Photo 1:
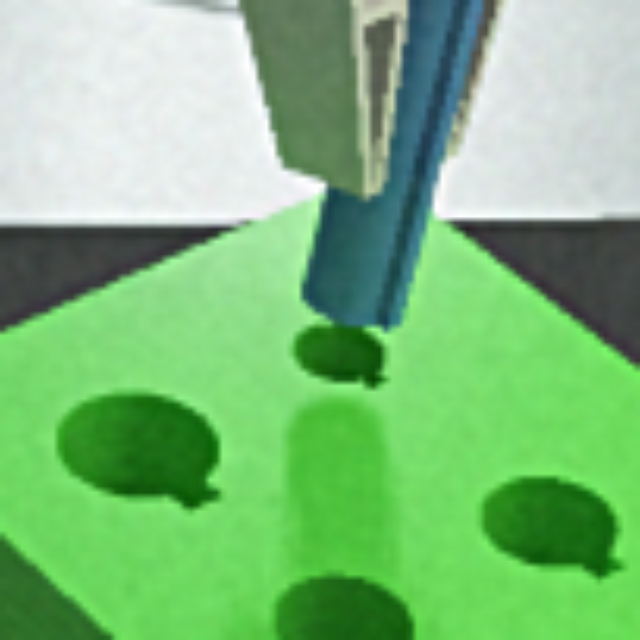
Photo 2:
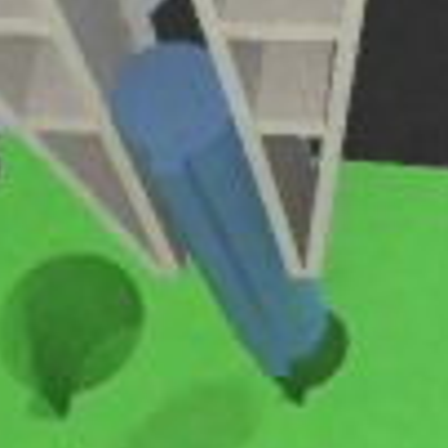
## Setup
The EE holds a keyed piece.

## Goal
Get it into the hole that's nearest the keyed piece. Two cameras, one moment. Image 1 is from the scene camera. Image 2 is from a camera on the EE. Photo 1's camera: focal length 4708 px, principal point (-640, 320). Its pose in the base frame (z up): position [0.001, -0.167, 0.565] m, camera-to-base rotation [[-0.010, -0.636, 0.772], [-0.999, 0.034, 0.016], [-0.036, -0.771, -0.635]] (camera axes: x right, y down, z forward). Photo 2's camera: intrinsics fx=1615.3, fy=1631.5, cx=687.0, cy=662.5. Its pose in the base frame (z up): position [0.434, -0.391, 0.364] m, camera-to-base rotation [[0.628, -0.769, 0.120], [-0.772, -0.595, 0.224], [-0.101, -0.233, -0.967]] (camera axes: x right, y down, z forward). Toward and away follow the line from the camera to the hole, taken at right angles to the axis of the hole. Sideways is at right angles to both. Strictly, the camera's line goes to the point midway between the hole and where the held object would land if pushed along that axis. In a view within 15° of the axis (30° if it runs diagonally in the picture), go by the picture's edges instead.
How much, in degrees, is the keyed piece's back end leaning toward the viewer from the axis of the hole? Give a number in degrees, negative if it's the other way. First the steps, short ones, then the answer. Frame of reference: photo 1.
If it were straight, the keyed piece would be seen about 51° from end-on
It's seen about 57° from end-on
Its back end leans 57 - 51 = 6° away from the viewer, so its bottom points toward the viewer
Final answer: -6
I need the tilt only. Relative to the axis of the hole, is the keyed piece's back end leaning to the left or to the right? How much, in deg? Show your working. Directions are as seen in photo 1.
Bottom at (346, 299)
30 mm back along its center line: (396, 98)
If it were straight, that would be at (370, 108)
The difference has a component of 24.3 px to the right
At about 8.38 px/mm, that's 24.3 / 8.38 = 2.9 mm
Its back end leans asin(2.9 / 30) = 6° that way, so its bottom points to the left
Final answer: Right, 6°
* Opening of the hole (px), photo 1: (339, 352)
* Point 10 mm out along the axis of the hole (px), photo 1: (346, 291)
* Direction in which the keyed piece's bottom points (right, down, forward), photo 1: [-0.08, 0.82, 0.57]
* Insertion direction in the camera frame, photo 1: [0.04, 0.77, 0.64]
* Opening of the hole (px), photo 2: (302, 346)
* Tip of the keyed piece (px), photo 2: (279, 317)
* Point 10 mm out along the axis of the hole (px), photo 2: (275, 312)
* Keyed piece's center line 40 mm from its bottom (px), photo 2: (196, 145)
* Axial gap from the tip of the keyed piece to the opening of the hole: 8.7 mm
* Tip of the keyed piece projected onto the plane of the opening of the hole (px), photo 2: (302, 347)
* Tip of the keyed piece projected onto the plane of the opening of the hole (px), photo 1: (340, 352)
